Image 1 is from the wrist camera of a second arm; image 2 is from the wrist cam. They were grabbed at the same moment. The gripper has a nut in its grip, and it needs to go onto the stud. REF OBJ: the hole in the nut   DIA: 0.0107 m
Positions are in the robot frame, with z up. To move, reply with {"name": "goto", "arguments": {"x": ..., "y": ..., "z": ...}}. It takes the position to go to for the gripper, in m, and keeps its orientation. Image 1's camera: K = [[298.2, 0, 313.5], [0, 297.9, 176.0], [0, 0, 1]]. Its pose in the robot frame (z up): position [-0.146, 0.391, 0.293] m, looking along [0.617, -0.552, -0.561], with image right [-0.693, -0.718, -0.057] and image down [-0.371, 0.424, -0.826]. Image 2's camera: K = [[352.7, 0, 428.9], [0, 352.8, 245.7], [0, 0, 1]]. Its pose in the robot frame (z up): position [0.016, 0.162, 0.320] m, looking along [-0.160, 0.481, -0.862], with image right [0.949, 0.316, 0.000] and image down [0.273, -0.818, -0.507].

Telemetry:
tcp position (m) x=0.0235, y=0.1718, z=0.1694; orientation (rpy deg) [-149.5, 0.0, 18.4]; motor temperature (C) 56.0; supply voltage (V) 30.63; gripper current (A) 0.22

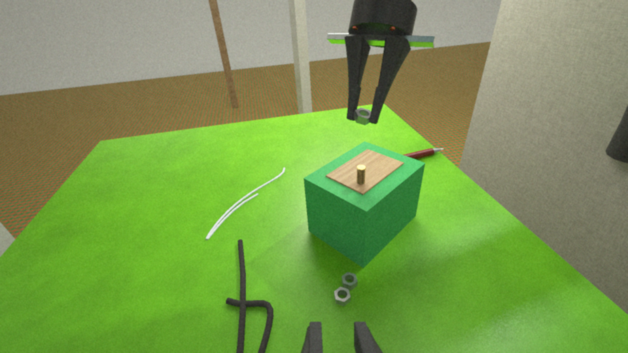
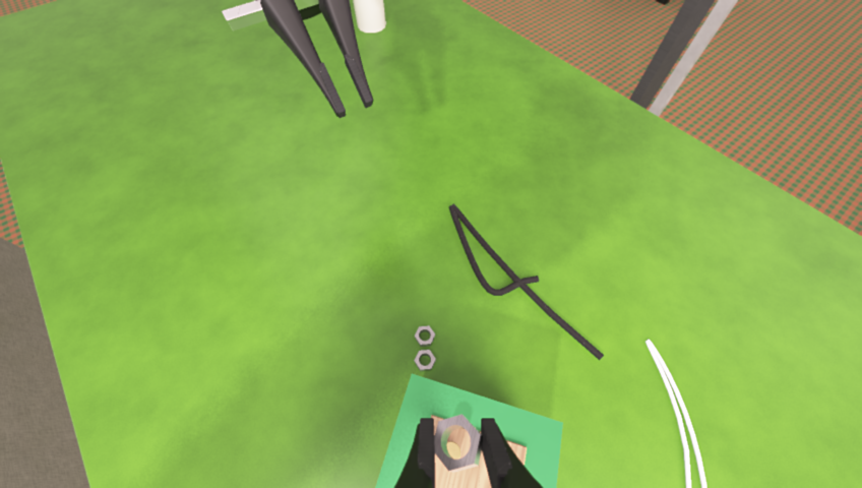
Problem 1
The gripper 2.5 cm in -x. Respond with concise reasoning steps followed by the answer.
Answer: Now at x=0.0235, y=0.1718, z=0.1694
Move by x=-0.0250, y=0.0000, z=0.0000
x: 0.0235 - 0.0250 = -0.0015
y: 0.1718 + 0.0000 = 0.1718
z: 0.1694 + 0.0000 = 0.1694
Answer: {"name": "goto", "arguments": {"x": -0.0015, "y": 0.1718, "z": 0.1694}}
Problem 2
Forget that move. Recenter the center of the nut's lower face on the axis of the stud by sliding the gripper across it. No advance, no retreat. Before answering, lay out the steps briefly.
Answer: Now at x=0.0235, y=0.1718, z=0.1694
Move by x=0.0002, y=-0.0025, z=0.0000
x: 0.0235 + 0.0002 = 0.0237
y: 0.1718 - 0.0025 = 0.1693
z: 0.1694 + 0.0000 = 0.1694
Answer: {"name": "goto", "arguments": {"x": 0.0237, "y": 0.1693, "z": 0.1694}}
